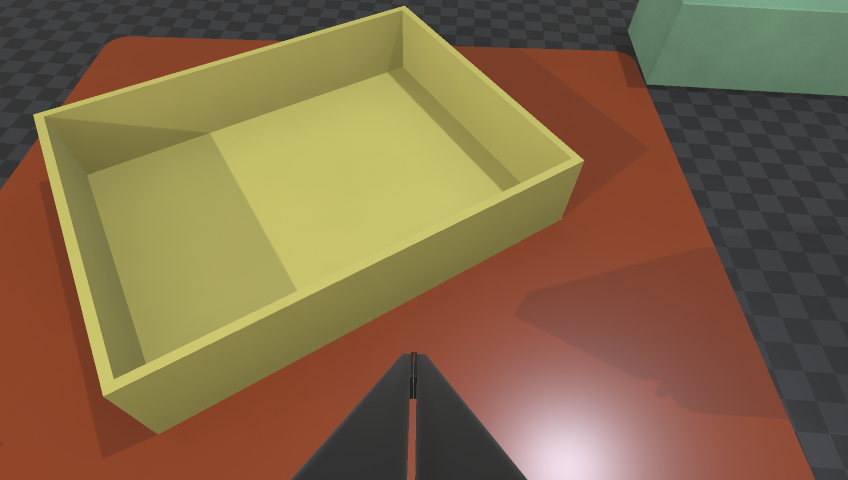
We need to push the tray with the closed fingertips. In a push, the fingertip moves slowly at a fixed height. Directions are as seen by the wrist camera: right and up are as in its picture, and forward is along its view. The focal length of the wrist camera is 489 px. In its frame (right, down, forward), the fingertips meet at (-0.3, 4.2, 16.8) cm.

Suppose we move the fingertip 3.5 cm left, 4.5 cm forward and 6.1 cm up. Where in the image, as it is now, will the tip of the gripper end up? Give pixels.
(334, 195)

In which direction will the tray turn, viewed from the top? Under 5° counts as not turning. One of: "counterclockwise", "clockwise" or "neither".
neither
